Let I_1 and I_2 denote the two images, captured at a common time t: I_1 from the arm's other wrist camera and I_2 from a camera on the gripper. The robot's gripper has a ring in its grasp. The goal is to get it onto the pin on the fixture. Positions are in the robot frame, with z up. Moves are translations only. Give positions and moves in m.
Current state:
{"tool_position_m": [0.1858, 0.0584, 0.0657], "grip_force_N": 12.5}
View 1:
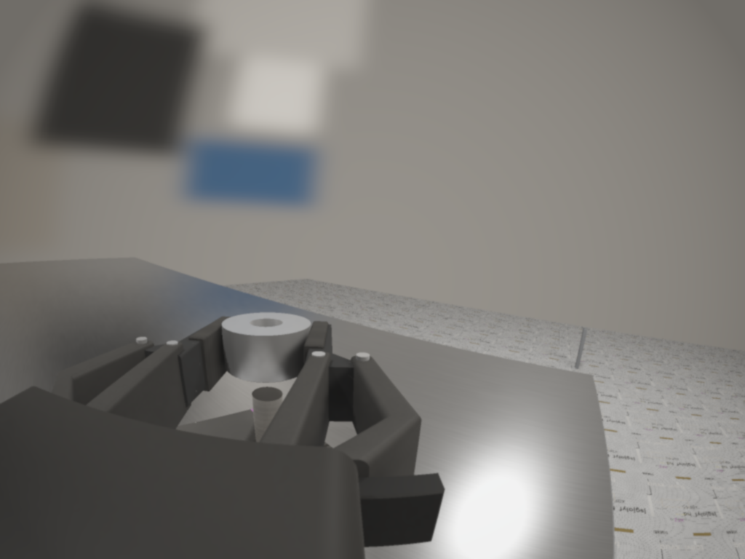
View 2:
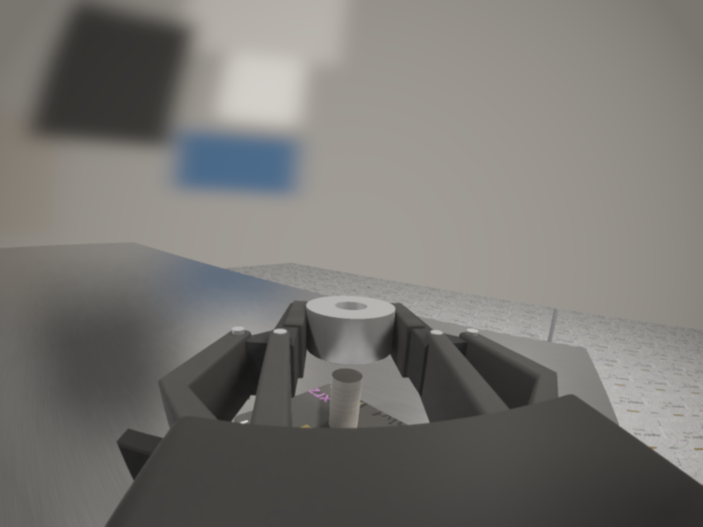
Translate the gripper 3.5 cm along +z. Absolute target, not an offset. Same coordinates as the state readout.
[0.1858, 0.0584, 0.1007]
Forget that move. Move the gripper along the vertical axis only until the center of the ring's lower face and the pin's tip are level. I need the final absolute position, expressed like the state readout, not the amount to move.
[0.1858, 0.0584, 0.0513]
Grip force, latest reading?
12.5 N
